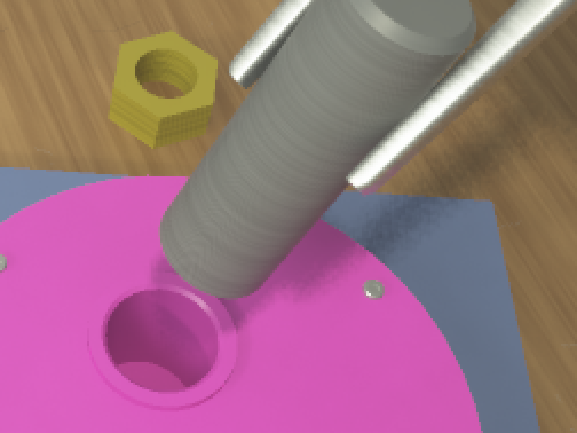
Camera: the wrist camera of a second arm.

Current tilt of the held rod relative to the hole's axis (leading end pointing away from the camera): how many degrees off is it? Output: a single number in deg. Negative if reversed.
-6.9
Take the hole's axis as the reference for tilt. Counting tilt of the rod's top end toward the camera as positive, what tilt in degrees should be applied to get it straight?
6.9°
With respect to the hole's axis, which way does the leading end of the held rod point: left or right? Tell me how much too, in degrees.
left, 13.4°
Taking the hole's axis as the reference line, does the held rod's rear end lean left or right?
right
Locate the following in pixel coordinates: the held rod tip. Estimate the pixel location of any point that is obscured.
[210, 251]
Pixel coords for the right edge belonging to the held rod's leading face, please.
[255, 273]
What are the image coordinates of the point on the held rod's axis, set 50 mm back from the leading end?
[323, 107]
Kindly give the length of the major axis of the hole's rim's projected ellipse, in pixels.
115 px
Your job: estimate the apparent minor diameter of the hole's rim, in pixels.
99 px
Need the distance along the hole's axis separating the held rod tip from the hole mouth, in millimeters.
39 mm
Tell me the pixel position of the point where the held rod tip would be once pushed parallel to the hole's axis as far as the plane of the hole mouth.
[183, 339]
